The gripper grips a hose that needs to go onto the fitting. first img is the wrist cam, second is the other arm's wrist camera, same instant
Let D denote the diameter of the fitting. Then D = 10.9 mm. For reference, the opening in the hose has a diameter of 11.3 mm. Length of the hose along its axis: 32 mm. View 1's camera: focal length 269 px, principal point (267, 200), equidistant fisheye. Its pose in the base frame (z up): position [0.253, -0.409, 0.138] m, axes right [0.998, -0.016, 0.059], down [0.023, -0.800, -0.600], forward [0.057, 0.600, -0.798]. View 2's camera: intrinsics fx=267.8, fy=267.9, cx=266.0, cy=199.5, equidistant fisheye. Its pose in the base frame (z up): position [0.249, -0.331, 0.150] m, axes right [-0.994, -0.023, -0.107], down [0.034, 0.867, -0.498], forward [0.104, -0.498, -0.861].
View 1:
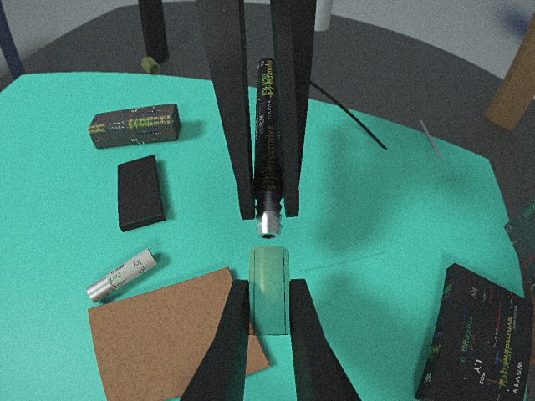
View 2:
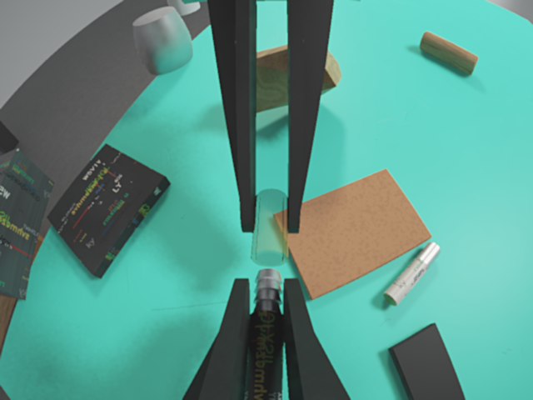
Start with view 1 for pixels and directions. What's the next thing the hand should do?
It's lined up and straight, so push it straight on.
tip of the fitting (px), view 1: (268, 236)
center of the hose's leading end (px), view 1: (269, 251)
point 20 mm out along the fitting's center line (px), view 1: (269, 287)
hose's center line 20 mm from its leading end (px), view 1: (269, 303)
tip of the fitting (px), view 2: (268, 272)
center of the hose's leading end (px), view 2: (269, 259)
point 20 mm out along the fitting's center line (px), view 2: (270, 230)
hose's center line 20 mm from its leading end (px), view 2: (270, 219)
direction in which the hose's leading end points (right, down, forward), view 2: [-0.04, 0.77, -0.64]
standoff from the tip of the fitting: 6.0 mm
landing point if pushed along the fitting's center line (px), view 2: (268, 272)
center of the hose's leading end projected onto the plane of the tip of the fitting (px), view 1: (268, 236)
